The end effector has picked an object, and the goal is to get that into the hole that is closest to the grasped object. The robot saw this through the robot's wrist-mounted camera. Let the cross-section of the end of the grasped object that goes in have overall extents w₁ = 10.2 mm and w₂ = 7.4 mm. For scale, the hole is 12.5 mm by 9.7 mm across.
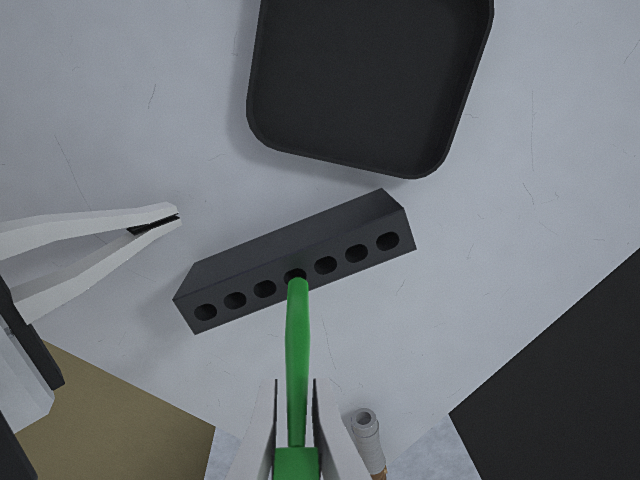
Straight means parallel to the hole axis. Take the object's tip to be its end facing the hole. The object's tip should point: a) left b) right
a
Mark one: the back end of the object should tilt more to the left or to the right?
right
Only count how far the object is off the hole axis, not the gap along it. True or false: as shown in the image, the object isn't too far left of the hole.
True
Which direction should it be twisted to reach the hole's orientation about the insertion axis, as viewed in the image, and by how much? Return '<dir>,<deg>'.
counterclockwise,24
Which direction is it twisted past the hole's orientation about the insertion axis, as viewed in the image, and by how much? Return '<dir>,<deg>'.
clockwise,24
